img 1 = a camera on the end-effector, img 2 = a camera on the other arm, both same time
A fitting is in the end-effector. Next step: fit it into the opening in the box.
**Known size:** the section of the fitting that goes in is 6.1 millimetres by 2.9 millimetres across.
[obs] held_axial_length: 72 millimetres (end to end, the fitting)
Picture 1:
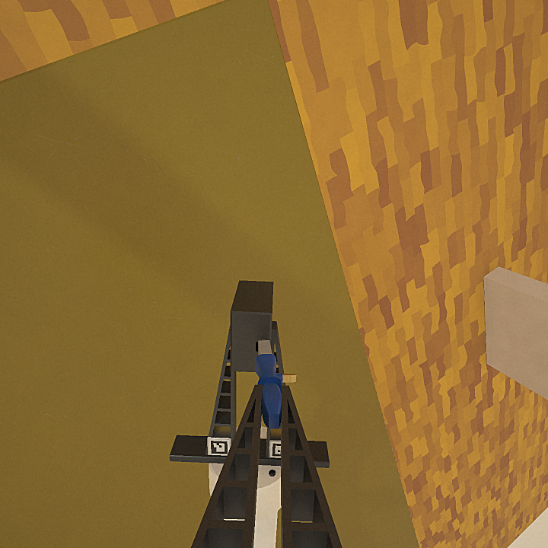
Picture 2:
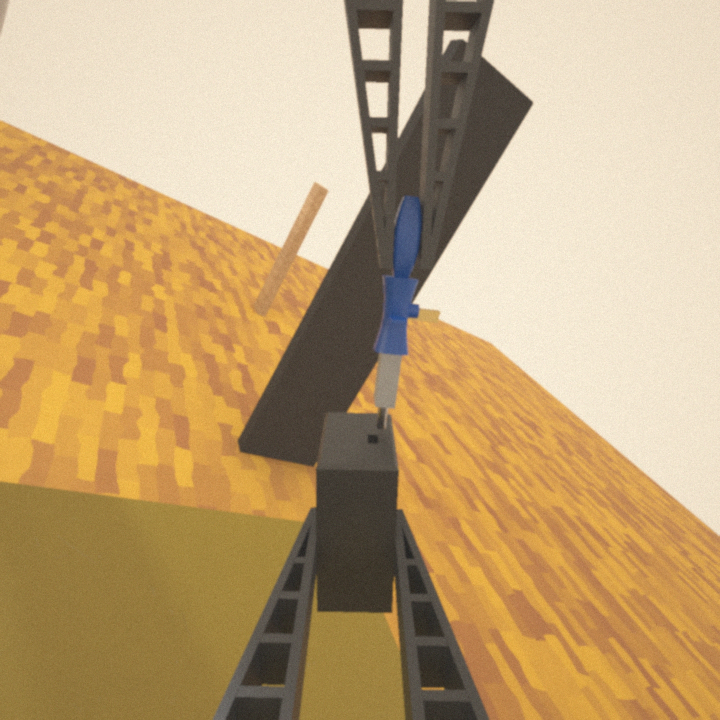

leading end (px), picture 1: [262, 344]
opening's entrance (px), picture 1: [258, 347]
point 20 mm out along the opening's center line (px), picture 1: [256, 366]
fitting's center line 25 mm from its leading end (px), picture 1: [265, 364]
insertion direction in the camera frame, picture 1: [0.01, -0.33, 0.94]
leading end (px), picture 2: [380, 426]
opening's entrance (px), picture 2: [372, 438]
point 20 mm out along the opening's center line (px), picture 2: [374, 379]
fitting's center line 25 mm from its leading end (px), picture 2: [390, 351]
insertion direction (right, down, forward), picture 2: [-0.02, 0.96, 0.29]
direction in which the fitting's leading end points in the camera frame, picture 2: [-0.12, 0.97, 0.20]
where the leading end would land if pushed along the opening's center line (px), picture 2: [380, 433]
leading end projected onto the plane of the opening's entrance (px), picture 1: [263, 341]

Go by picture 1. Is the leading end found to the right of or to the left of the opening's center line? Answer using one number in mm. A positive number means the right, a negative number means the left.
2

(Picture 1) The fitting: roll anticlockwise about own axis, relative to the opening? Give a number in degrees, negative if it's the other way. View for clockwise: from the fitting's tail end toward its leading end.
1

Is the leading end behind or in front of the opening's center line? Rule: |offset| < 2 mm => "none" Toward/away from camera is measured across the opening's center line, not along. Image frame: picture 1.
in front

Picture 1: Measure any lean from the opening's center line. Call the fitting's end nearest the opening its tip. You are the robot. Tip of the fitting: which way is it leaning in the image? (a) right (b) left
b

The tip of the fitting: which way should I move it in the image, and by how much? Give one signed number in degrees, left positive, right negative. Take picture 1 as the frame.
-5°

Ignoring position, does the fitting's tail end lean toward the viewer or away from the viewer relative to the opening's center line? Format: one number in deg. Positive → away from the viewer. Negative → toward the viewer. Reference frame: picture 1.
-6

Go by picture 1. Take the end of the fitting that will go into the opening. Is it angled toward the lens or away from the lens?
Away from the lens

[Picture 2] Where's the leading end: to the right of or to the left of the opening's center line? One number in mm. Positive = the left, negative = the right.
-2

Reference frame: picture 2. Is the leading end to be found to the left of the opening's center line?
no
